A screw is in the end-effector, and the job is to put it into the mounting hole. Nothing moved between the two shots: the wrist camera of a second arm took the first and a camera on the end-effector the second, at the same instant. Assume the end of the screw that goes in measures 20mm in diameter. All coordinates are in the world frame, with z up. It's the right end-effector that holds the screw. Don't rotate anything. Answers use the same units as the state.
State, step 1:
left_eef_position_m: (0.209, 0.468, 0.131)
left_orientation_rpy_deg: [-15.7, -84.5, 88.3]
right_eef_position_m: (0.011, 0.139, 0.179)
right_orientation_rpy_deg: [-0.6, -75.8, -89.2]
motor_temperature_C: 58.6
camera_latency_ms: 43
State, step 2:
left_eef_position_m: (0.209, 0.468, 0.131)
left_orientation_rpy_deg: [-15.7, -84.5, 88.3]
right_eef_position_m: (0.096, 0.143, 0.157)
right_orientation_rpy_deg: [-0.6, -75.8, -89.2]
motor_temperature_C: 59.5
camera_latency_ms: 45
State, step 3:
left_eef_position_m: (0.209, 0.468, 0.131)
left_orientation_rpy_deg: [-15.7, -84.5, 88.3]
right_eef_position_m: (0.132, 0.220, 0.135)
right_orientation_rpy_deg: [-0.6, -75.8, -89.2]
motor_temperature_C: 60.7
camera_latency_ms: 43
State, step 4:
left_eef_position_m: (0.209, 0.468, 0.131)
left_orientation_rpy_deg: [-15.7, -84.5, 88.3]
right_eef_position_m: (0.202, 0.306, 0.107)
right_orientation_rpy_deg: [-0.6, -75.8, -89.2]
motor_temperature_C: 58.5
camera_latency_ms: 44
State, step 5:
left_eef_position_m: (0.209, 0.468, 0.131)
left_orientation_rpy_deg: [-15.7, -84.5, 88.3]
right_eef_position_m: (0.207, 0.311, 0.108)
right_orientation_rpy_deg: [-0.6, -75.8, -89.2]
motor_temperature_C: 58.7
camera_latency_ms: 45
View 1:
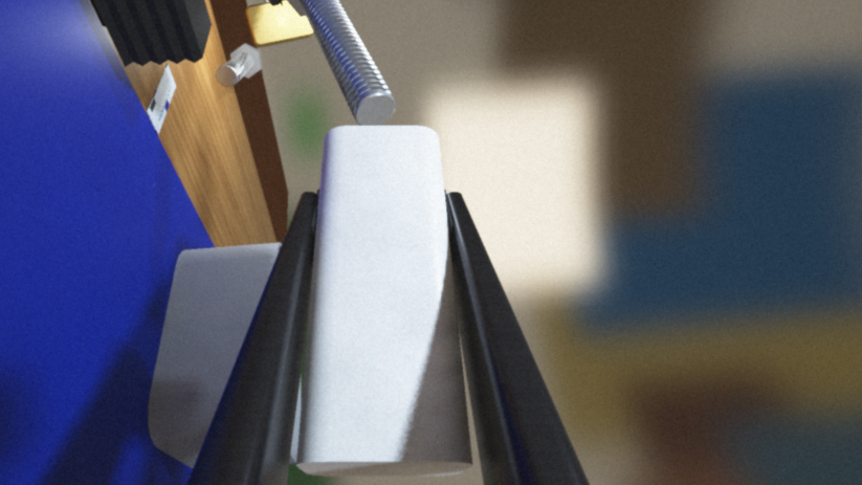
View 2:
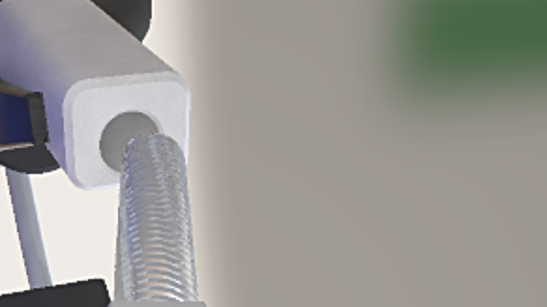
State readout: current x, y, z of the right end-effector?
(0.207, 0.311, 0.108)
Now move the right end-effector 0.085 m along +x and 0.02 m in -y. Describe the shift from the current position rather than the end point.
(0.085, -0.020, 0.000)
